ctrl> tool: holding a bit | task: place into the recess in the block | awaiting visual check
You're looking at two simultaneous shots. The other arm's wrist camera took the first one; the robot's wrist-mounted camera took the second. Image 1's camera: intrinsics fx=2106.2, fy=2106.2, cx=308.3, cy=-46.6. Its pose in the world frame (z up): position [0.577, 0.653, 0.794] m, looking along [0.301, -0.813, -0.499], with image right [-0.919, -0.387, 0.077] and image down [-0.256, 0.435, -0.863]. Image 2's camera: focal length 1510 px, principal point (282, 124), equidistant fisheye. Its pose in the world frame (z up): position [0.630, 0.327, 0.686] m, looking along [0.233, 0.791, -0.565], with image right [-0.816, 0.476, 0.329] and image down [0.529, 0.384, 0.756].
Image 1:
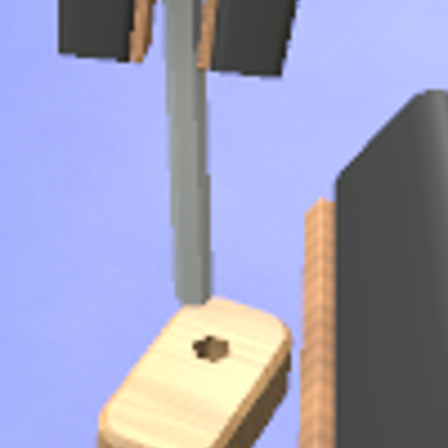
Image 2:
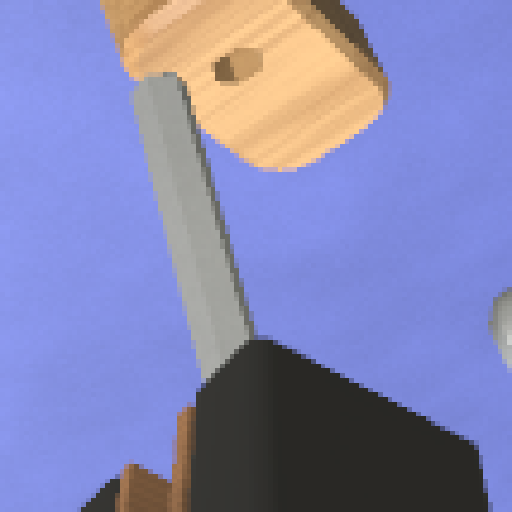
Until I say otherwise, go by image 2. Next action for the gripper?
Tilt the bit's rear end 5° to the right, pivoting on its leading end. Turn it 21° clockwise, as seen from its rear end. Move the bit 8.0 mm to the right and 4.3 mm further from the camera. Then guide it straight in.
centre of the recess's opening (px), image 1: (211, 349)
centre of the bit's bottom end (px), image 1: (193, 297)
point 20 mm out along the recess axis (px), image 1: (219, 236)
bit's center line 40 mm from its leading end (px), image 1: (185, 59)
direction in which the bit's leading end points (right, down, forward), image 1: [0.00, 0.89, 0.47]
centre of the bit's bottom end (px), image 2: (158, 86)
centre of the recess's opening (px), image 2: (238, 65)
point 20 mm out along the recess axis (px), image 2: (307, 226)
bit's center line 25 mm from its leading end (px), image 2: (218, 313)
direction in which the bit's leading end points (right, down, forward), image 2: [-0.25, -0.80, 0.55]
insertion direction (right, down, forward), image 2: [-0.33, -0.76, 0.57]
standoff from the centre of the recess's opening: 2.0 mm
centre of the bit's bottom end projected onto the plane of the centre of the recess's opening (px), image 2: (152, 71)
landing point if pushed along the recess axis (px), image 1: (193, 308)
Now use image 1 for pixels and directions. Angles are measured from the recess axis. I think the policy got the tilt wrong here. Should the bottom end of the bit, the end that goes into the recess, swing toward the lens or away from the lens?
away
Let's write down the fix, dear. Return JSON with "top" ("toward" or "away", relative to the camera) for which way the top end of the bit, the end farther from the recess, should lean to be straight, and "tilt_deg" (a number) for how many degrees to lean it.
{"top": "toward", "tilt_deg": 2}
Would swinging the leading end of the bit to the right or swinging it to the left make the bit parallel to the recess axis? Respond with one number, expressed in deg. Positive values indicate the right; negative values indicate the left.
-5
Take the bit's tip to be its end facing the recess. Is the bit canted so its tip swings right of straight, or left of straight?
Right
